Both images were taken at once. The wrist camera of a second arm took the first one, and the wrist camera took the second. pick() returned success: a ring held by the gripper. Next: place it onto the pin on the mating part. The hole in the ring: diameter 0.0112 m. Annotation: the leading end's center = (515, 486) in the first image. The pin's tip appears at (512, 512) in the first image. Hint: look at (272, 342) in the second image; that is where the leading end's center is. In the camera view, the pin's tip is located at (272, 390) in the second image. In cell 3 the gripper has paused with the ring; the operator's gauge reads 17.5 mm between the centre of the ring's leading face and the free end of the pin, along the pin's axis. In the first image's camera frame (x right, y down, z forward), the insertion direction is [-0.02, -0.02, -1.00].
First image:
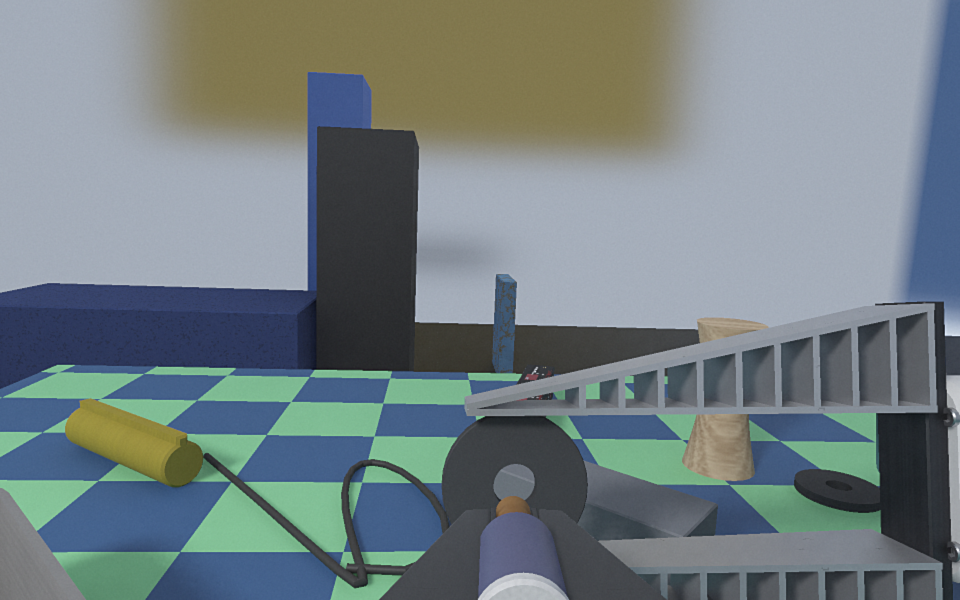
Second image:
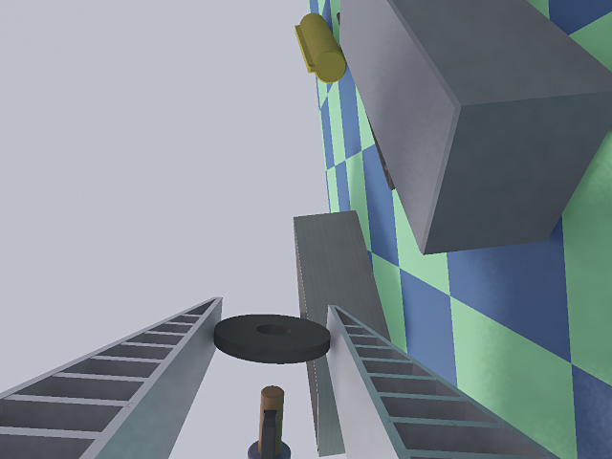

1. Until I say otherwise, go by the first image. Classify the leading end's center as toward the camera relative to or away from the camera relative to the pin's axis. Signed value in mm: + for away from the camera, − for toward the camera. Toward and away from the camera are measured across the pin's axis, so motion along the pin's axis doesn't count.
-0.9
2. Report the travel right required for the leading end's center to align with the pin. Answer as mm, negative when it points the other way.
-1.3
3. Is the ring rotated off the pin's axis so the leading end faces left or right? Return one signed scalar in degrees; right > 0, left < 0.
5
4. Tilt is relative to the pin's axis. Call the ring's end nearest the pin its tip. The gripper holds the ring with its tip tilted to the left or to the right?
The tip is tilted to the right.
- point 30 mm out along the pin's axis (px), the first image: (509, 477)
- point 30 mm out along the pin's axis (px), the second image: (277, 304)
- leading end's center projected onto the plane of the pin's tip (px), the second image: (269, 392)
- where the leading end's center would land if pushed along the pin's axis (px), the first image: (518, 508)
